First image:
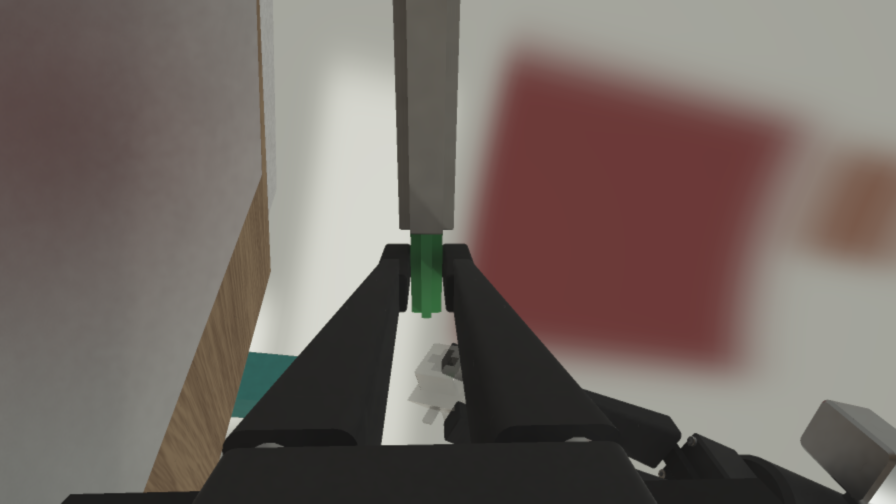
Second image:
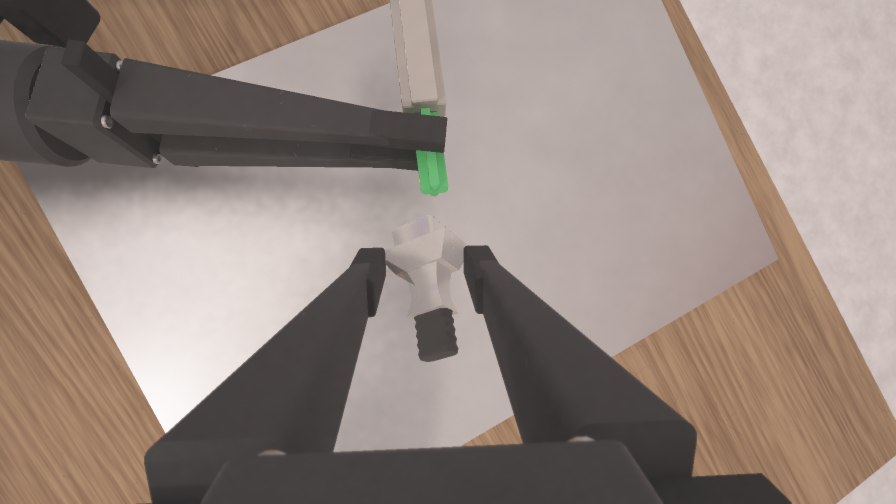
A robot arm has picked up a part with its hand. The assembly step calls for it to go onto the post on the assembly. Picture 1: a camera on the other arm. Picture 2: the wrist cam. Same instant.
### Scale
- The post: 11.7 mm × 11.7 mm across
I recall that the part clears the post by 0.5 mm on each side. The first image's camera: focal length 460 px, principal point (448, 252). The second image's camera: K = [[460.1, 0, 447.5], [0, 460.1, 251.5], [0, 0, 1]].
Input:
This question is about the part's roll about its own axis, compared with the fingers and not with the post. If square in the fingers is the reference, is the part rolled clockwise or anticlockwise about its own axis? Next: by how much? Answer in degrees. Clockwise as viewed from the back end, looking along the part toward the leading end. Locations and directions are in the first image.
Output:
30 degrees anticlockwise
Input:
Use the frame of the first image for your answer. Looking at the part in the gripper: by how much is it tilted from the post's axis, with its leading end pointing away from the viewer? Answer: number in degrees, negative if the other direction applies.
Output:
-1
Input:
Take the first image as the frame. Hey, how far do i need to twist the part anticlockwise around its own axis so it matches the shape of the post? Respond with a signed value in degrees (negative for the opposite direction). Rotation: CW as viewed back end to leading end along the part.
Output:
-29
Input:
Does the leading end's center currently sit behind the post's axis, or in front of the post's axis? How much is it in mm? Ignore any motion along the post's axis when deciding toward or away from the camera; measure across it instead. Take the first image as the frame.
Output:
7.5 mm in front
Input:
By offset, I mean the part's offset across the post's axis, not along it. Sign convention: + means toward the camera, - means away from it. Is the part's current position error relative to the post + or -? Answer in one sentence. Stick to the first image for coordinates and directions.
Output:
The error is +.
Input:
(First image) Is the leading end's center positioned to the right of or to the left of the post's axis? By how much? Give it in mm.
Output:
6.7 mm right
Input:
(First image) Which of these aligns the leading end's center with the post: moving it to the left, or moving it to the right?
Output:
left
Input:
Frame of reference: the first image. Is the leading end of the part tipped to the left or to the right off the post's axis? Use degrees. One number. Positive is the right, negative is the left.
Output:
-15
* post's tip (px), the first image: (426, 312)
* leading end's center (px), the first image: (442, 359)
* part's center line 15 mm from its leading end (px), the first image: (451, 387)
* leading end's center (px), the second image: (422, 231)
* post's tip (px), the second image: (435, 193)
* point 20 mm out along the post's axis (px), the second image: (440, 238)
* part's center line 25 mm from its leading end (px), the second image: (429, 288)
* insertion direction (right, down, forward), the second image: [-0.13, -0.97, 0.21]
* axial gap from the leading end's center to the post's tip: 17.7 mm
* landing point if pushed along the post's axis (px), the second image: (417, 189)
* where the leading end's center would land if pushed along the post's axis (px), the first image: (443, 323)
